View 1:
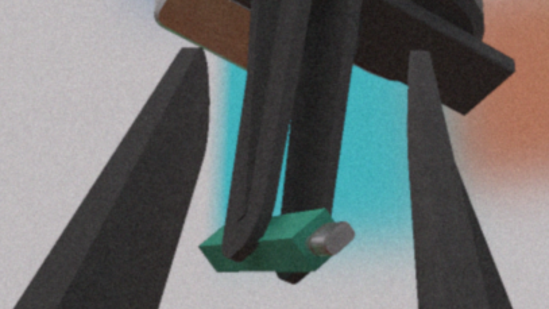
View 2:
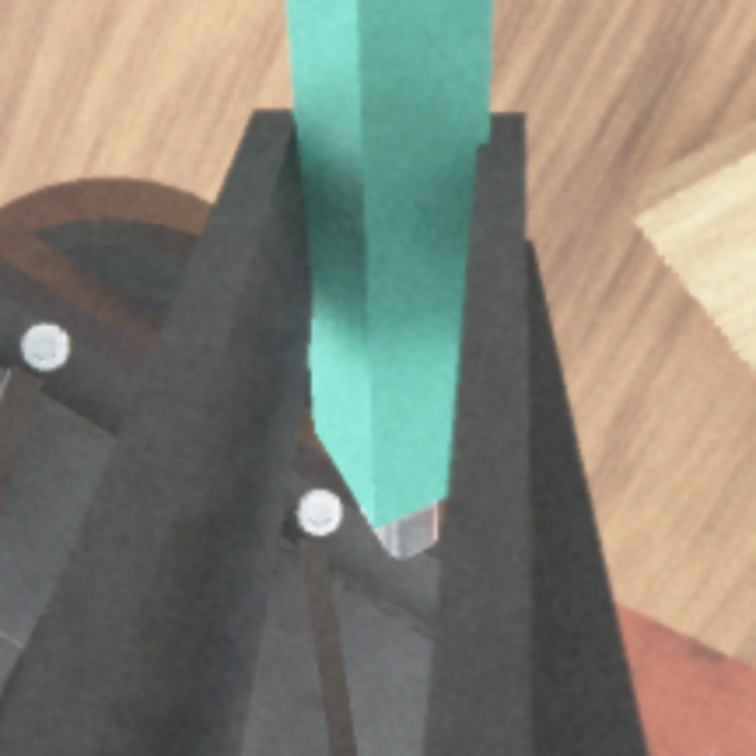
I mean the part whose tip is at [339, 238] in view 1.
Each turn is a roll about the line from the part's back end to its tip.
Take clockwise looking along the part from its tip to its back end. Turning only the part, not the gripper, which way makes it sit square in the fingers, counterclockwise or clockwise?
Counterclockwise
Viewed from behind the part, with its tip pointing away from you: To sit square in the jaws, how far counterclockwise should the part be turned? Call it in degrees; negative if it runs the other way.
-31
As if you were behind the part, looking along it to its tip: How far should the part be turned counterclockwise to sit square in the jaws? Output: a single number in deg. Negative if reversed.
-31
